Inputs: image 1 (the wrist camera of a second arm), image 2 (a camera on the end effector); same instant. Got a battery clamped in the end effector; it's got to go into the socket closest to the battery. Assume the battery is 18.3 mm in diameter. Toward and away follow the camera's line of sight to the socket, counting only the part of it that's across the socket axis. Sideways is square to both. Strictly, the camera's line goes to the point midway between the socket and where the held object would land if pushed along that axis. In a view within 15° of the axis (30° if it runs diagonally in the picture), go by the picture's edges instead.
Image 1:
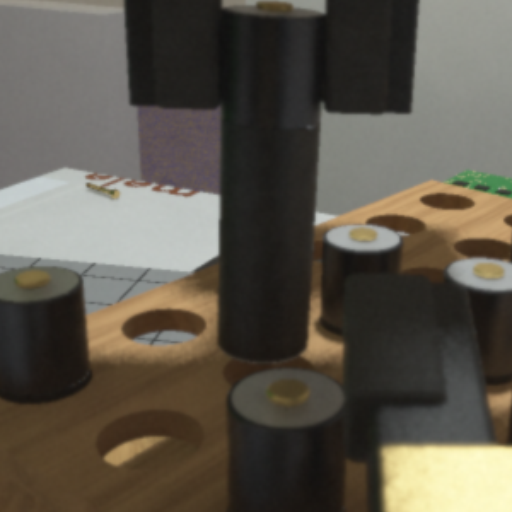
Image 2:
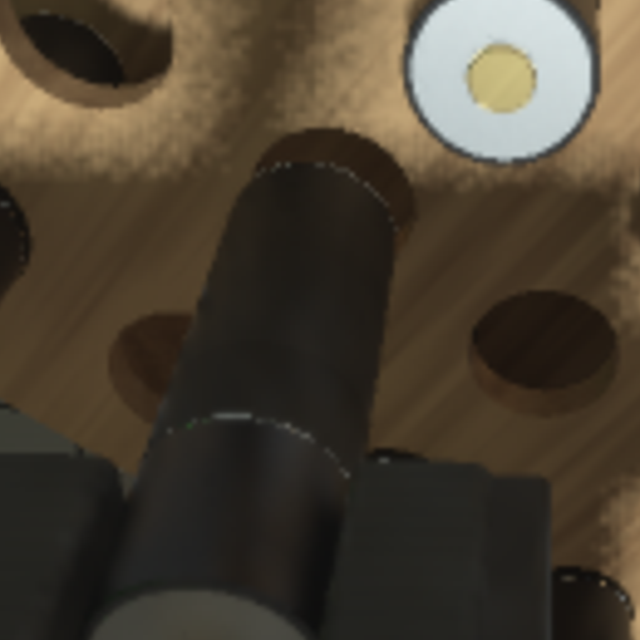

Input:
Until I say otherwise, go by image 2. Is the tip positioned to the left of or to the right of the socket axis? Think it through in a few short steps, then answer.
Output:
Tip at [313, 236], socket at [333, 204]
Gap along the axis ≈ 6.7 mm
Pushed straight in, it lands at [322, 208]
Its miss has a component of 9.2 px to the left
Scale that way ≈ 9.02 px/mm
Offset = 9.2 / 9.02 = 1.0 mm
Final answer: left
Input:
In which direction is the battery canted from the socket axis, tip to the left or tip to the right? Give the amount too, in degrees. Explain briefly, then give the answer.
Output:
Tip at [313, 236]
50 mm back along its center line: [238, 536]
If it were straight, that would be at [221, 536]
The difference has a component of 16.7 px to the right
At about 12.69 px/mm, that's 16.7 / 12.69 = 1.3 mm
Its tail end leans asin(1.3 / 50) = 1° that way, so its tip points to the left
Final answer: 1 degree left
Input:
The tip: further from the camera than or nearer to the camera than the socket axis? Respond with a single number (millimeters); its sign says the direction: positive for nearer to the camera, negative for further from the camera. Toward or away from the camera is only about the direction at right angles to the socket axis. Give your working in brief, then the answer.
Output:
Image 2: tip at [313, 236], socket at [333, 204]
Image 1: tip at [262, 343], socket at [269, 371]
Let g be the gap along the axis, d the offset away from image 2's camera, and s the offset to the right in image 2
s ≈ -1.0 mm
In image 2 it looks 4.0 mm out along the axis: 0.48 g + 0.88 d + 0.01 s = 4.0
In image 1 it looks 5.6 mm out along the axis: 0.87 g - 0.46 d - 0.18 s = 5.6
Solving: g = 6.7 mm, d = 0.9 mm
Final answer: -0.9
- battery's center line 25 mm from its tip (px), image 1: [267, 227]
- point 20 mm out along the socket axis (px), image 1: [269, 281]
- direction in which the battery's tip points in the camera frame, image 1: [-0.07, 0.93, 0.37]
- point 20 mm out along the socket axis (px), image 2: [306, 295]
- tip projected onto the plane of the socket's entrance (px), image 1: [262, 372]
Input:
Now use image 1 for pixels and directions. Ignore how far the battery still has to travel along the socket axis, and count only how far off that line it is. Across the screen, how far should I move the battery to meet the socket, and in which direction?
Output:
1.3 mm to the right
